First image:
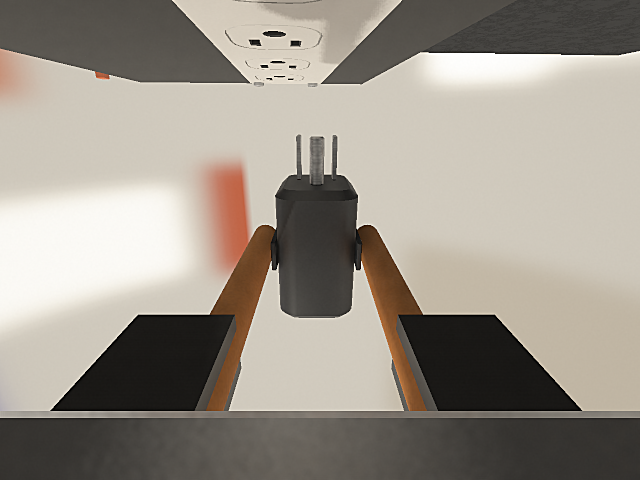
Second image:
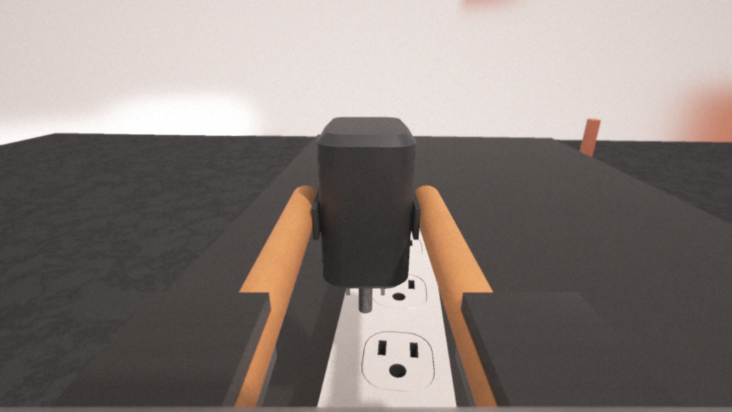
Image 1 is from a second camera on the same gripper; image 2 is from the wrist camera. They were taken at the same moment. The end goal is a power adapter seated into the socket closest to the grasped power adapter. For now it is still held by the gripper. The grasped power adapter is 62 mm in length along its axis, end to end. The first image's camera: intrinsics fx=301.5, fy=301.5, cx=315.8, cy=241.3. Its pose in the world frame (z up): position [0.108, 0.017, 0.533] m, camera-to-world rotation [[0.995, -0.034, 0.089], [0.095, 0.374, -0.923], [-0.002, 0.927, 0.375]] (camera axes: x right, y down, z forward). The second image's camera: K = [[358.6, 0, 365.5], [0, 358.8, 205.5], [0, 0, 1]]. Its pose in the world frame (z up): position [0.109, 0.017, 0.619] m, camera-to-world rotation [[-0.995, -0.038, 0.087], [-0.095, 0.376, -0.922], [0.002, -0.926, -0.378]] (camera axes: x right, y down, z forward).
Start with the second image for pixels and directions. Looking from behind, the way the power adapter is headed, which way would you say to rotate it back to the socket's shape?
Clockwise.

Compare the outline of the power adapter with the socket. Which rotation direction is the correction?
Clockwise

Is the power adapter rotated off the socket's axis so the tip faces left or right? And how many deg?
0°

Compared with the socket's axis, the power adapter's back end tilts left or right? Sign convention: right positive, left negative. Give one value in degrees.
0

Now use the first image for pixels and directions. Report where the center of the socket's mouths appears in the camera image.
x=275, y=39

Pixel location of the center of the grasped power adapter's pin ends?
x=316, y=135

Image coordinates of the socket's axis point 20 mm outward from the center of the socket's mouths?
x=278, y=111

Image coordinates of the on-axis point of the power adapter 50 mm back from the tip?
x=316, y=269

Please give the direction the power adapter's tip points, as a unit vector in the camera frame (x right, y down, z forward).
[0.01, -0.93, -0.37]

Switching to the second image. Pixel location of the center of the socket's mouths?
x=397, y=358

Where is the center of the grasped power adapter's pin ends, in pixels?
x=365, y=299

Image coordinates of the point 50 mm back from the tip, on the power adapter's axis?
x=366, y=165

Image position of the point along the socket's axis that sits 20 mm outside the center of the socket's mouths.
x=399, y=316

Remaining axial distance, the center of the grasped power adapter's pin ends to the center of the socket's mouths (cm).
2.74 cm

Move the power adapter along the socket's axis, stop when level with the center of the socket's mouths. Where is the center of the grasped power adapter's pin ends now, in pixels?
x=365, y=357

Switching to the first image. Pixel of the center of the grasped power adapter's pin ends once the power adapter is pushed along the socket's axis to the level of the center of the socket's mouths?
x=317, y=39

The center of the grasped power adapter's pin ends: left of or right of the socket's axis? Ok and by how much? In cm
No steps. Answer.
right, 1.26 cm

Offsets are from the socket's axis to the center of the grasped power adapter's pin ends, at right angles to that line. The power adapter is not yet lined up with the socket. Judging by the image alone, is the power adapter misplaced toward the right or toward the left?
Toward the right
